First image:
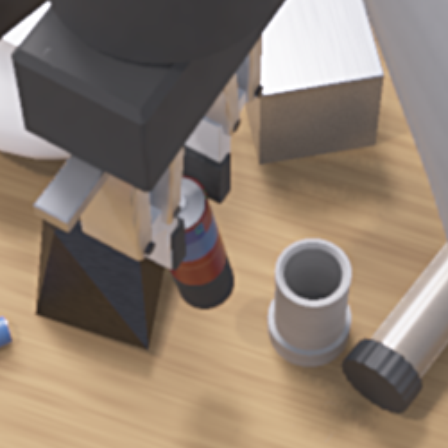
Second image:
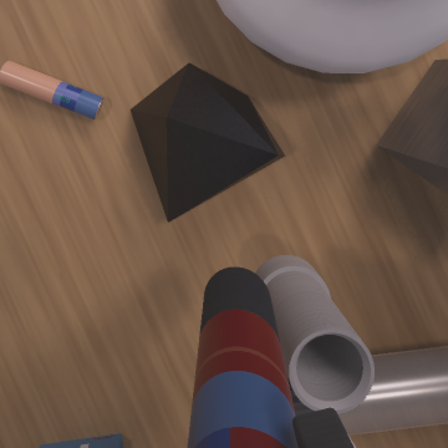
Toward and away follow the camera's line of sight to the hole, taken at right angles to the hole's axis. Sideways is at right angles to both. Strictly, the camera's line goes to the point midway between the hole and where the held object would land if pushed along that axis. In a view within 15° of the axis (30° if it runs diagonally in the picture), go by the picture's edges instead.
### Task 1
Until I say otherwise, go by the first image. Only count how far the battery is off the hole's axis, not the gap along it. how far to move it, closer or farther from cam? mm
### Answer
farther, 6.4 mm
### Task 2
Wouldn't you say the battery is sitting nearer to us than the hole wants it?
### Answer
Yes
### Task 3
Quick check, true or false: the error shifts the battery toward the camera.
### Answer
True
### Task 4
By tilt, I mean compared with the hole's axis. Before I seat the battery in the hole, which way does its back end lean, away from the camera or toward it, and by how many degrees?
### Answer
Toward the camera, by 6 degrees.
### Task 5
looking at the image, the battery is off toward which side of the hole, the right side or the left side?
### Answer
the left side
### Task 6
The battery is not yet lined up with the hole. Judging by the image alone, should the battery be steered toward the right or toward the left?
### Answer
Toward the right
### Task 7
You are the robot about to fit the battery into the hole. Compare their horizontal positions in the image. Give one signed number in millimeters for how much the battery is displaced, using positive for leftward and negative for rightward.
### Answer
+38.6 mm
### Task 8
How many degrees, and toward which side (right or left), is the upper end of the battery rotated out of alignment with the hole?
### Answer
7° to the left
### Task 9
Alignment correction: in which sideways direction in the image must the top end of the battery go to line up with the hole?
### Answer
Right
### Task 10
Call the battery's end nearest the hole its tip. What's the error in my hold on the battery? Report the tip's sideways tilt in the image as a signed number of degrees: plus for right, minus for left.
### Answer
7°
